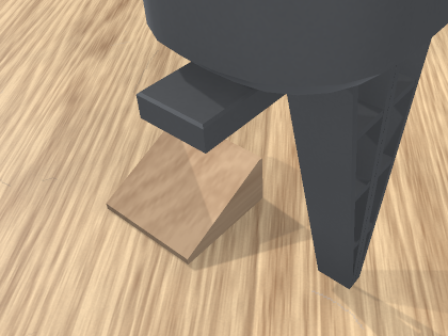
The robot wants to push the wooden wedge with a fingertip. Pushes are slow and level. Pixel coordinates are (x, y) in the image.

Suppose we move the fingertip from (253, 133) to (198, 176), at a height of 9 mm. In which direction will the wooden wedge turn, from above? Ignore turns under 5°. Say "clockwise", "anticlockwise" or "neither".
neither
